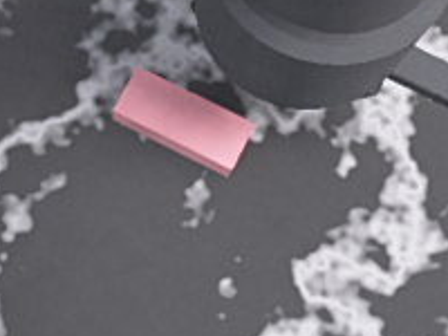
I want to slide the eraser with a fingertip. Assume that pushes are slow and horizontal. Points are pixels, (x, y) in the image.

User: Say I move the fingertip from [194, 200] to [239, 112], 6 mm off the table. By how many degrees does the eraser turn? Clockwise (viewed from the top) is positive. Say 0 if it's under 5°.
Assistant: -53
